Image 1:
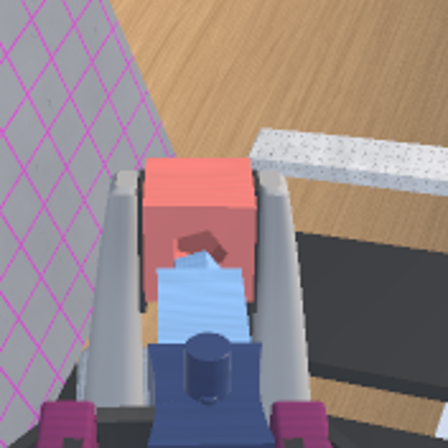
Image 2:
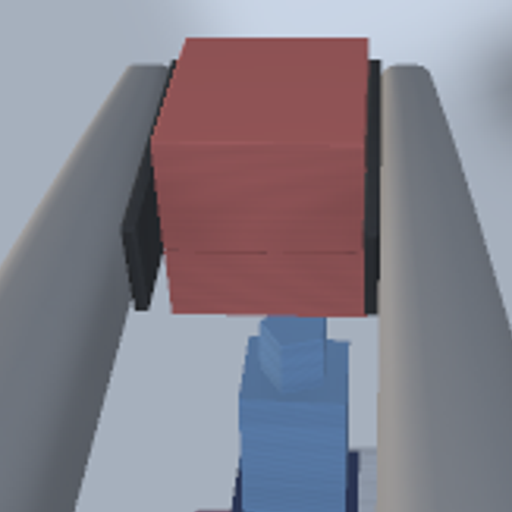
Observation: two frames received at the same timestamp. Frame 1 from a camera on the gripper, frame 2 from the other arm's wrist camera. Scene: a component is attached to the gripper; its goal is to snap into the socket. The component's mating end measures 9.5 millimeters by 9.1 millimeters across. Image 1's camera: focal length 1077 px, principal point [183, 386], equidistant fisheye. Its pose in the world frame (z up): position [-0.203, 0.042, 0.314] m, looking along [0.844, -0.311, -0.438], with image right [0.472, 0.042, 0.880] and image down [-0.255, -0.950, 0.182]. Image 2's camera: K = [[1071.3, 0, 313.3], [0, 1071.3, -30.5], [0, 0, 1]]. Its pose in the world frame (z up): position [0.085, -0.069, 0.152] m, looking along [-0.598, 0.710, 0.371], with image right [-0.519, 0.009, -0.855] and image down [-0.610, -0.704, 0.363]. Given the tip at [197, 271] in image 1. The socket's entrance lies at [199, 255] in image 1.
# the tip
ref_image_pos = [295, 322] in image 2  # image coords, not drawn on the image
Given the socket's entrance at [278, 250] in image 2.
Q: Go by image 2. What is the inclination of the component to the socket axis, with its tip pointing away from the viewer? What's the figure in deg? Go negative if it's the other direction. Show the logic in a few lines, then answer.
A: Tip at [295, 322]
30 mm back along its center line: [297, 482]
If it were straight, that would be at [303, 472]
The difference has a component of 9.9 px toward the viewer
At about 5.85 px/mm, that's 9.9 / 5.85 = 1.7 mm
Its rear end leans asin(1.7 / 30) = 3° that way, so its tip points away from the viewer
Answer: 3
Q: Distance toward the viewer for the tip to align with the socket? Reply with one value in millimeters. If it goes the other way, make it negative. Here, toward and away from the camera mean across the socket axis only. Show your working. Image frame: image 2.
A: Image 2: tip at [295, 322], socket at [278, 250]
Image 1: tip at [197, 271], socket at [199, 255]
Let g be the gap along the axis, d the offset away from image 2's camera, and s the offset to the right in image 2
s ≈ 1.6 mm
In image 2 it looks 9.8 mm out along the axis: 0.75 g - 0.66 d + 0.01 s = 9.8
In image 1 it looks 3.0 mm out along the axis: 0.49 g - 0.86 d - 0.14 s = 3.0
Solving: g = 19.5 mm, d = 7.4 mm
Answer: 7.4
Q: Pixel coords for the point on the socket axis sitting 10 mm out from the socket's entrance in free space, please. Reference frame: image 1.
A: [199, 280]
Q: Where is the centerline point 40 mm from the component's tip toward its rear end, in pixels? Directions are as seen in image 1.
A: [207, 415]
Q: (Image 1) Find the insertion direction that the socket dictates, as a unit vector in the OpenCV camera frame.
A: [0.00, -0.59, 0.81]
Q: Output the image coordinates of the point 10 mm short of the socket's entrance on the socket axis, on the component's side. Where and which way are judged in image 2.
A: [282, 311]
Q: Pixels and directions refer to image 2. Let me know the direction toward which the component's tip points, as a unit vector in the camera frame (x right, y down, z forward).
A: [0.00, -0.92, -0.40]
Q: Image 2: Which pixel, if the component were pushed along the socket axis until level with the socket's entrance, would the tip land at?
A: [288, 211]
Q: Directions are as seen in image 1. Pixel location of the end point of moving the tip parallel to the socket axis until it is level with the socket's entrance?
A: [196, 223]
